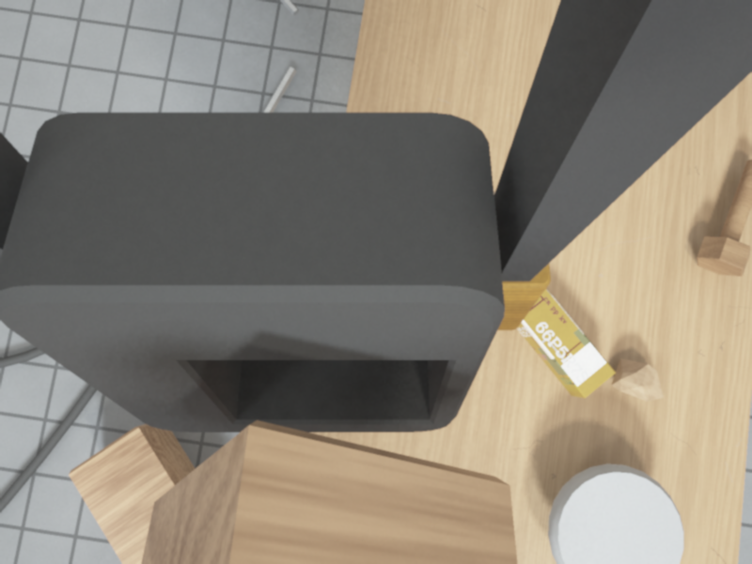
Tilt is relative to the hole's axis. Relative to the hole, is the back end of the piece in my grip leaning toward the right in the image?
No
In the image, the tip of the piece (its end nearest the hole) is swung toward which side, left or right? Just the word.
right
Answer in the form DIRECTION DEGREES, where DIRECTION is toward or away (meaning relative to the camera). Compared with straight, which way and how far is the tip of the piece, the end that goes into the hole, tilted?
away 9
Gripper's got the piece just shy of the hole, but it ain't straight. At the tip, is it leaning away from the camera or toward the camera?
Away
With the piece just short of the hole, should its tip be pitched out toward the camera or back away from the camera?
Out toward the camera
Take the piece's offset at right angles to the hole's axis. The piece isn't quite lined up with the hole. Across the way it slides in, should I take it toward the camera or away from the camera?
away
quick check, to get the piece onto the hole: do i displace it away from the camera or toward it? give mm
away from the camera, 8.8 mm
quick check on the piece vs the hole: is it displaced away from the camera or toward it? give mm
toward the camera, 8.8 mm
